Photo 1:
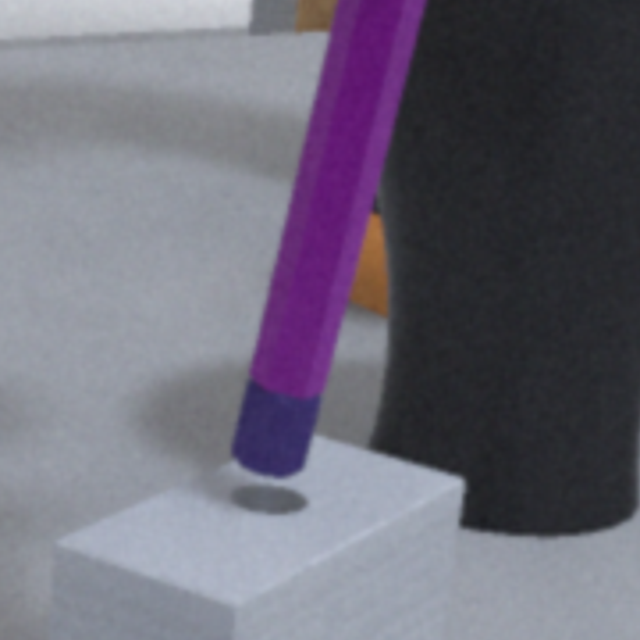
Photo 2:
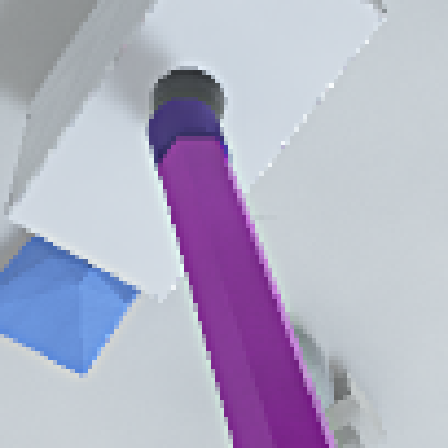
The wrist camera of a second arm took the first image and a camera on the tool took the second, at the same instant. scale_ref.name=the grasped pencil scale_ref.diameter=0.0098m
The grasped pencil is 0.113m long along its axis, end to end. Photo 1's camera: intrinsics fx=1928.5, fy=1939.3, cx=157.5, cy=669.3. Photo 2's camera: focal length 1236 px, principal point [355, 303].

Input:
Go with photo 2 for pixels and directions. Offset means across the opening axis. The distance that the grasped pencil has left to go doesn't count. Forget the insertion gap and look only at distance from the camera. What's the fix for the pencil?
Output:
Move it toward the camera.
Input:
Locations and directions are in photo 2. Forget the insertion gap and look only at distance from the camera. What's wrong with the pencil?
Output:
Too far from the camera.
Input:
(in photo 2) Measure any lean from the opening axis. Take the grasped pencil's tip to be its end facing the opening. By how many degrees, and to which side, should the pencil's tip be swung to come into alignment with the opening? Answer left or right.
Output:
8 degrees, right
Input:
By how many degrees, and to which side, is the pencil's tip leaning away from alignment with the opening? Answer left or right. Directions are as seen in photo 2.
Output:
8 degrees, left
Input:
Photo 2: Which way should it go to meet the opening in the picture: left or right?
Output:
Right
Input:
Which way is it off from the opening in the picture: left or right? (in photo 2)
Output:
Left
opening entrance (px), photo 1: [268, 499]
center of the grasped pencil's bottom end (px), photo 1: [265, 465]
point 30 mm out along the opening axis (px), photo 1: [290, 271]
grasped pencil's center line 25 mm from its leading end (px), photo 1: [312, 278]
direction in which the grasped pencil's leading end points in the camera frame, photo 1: [-0.20, 0.86, 0.46]
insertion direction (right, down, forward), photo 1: [-0.06, 0.89, 0.45]
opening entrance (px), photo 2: [188, 102]
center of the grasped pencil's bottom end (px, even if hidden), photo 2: [182, 127]
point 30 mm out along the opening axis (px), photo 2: [190, 208]
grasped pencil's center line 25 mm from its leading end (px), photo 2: [212, 220]
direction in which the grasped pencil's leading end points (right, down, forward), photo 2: [-0.26, -0.56, 0.79]
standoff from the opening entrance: 0.51 cm
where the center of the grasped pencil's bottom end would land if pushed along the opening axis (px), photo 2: [182, 111]
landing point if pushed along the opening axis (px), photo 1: [262, 502]
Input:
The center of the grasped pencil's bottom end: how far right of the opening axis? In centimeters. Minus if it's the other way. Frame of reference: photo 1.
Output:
-0.08
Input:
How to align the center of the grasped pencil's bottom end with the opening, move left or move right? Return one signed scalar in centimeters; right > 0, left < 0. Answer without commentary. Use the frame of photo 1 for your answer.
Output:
+0.08
